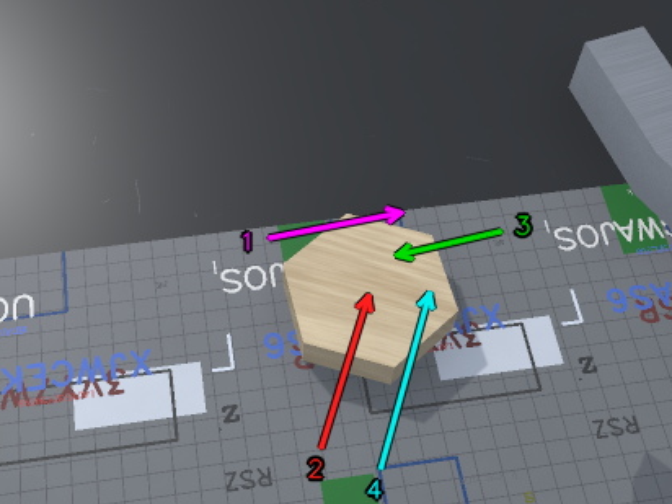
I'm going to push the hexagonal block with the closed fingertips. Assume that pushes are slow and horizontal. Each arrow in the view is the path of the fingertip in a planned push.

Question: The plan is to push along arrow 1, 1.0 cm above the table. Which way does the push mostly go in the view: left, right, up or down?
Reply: right

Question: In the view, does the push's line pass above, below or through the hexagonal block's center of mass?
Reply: Above it

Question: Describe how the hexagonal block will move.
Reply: It slides, and turns clockwise by about 20° (seen from above).
